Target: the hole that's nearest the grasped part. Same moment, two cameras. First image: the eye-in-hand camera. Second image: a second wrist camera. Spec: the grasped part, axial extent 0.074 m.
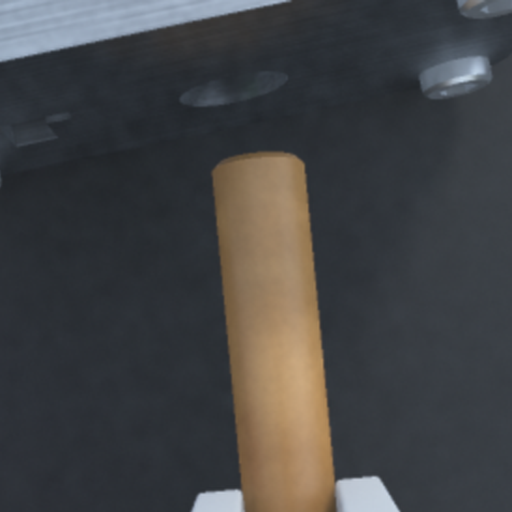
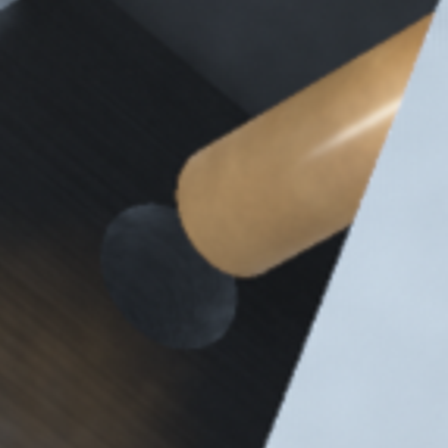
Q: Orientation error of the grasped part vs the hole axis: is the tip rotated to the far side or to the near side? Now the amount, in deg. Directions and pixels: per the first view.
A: 2 degrees to the far side
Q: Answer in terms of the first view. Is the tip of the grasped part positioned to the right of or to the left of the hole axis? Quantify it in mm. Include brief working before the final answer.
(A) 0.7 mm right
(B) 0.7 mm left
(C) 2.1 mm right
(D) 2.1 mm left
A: Tip at (257, 162), hole at (234, 89)
Gap along the axis ≈ 6.7 mm
Pushed straight in, it lands at (241, 88)
Its miss has a component of 7.6 px right
Scale that way ≈ 11.25 px/mm
Offset = 7.6 / 11.25 = 0.7 mm
So: A
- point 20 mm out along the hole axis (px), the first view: (281, 309)
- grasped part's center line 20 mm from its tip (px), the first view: (278, 385)
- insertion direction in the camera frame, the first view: [-0.21, -0.98, -0.02]
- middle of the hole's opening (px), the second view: (169, 275)
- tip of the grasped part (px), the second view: (225, 214)
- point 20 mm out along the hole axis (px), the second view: (366, 116)
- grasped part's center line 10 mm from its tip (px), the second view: (336, 151)
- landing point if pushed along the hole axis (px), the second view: (163, 265)
